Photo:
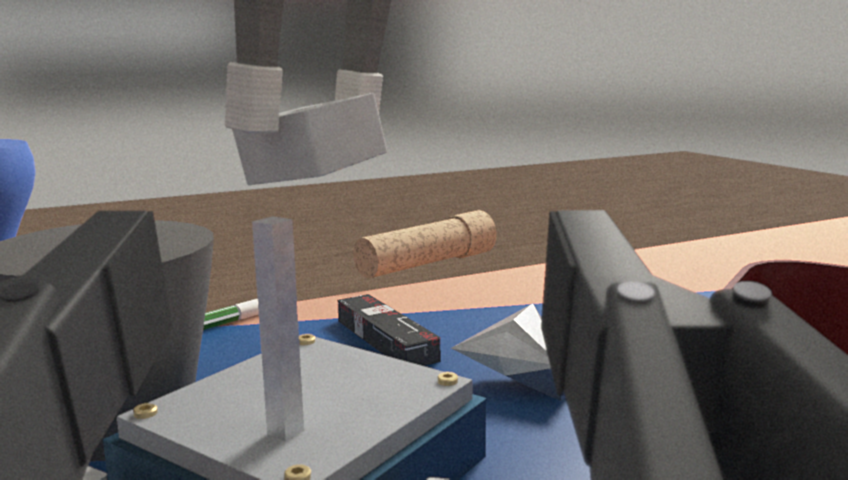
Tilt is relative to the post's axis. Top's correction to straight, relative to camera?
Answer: 3° toward the camera.

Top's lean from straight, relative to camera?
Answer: 3° away from the camera.

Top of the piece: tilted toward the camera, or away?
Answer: Away

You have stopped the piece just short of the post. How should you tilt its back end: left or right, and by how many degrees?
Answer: Right, 11°

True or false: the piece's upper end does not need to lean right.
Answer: false

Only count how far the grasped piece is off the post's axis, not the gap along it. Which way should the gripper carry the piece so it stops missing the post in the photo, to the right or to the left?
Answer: It should carry it to the left.

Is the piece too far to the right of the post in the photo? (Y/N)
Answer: Y

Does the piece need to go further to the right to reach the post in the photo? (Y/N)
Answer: N

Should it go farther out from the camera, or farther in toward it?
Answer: Farther in toward the camera, 6.3 mm.
